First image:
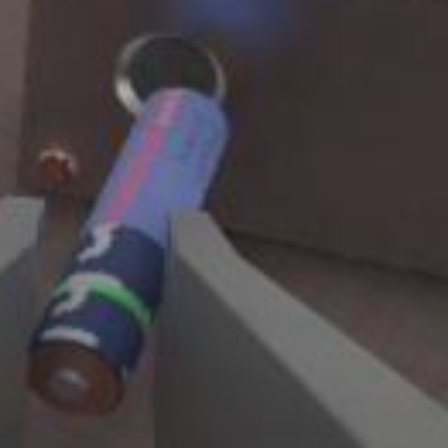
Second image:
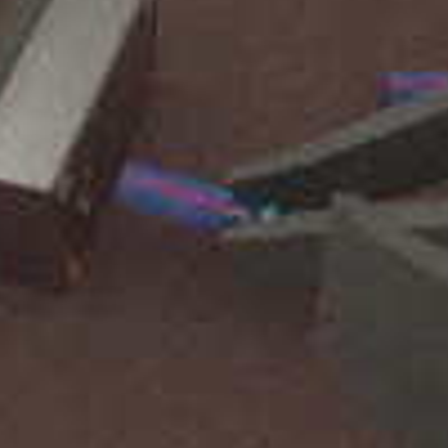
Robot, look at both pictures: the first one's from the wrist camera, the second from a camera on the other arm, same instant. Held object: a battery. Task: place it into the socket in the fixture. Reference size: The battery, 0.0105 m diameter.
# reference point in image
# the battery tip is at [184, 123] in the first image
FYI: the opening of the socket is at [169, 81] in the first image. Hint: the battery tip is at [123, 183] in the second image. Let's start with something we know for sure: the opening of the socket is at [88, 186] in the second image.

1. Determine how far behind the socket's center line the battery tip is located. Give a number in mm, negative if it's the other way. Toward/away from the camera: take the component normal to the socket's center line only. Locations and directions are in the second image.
2.5
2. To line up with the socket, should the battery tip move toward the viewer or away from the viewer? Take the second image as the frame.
toward
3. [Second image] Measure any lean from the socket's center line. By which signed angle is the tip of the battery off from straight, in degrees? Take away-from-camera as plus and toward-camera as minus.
-2.5°
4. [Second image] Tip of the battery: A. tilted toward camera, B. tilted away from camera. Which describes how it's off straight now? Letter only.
A
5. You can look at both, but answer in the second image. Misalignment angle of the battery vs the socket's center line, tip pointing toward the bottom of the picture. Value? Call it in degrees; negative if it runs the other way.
-4.8
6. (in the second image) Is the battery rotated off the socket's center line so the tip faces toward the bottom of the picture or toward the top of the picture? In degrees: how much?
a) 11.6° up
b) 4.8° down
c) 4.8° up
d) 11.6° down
c
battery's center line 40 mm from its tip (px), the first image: [83, 352]
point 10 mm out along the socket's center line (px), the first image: [151, 123]
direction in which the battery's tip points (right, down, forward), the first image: [0.29, -0.61, 0.74]
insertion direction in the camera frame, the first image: [0.24, -0.55, 0.80]
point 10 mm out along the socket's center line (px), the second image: [128, 195]
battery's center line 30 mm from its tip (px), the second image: [244, 220]
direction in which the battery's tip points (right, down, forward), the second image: [-0.93, -0.29, 0.22]
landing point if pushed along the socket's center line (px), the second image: [93, 177]
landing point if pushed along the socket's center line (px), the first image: [197, 91]
